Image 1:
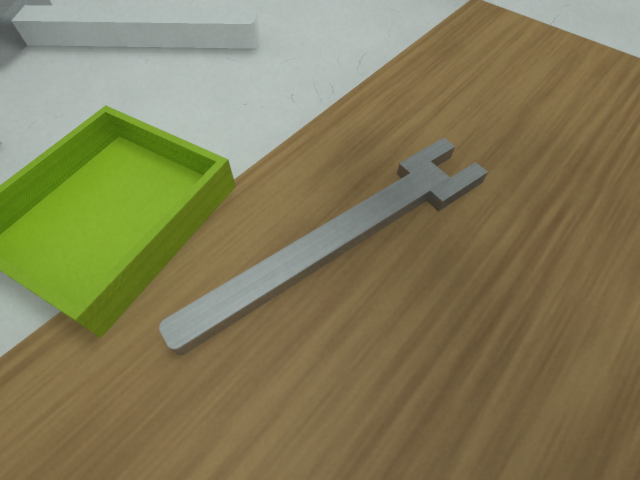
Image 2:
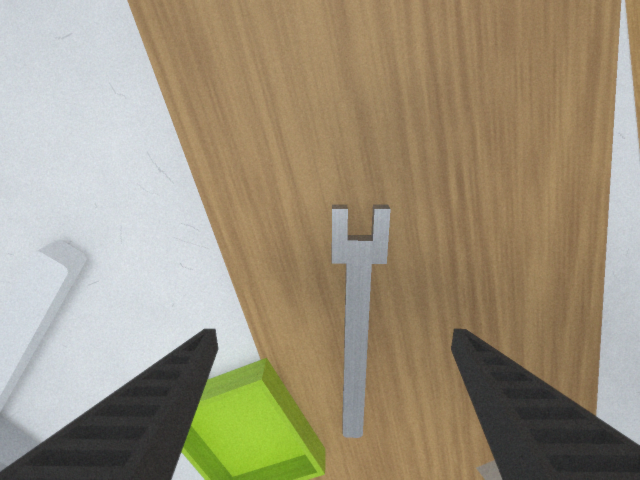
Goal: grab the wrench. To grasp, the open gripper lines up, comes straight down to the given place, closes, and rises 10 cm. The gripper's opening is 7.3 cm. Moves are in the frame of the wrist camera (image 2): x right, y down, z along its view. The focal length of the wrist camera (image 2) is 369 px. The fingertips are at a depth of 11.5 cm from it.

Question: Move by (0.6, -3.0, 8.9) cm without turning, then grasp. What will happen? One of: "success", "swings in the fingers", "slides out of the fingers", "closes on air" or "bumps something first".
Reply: success

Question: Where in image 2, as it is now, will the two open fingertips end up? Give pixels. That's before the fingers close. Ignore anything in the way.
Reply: (271, 241) and (404, 240)

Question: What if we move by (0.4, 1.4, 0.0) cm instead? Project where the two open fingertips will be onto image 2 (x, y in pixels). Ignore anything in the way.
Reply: (230, 384) and (466, 385)

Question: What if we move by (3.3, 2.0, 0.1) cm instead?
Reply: (320, 401) and (556, 402)
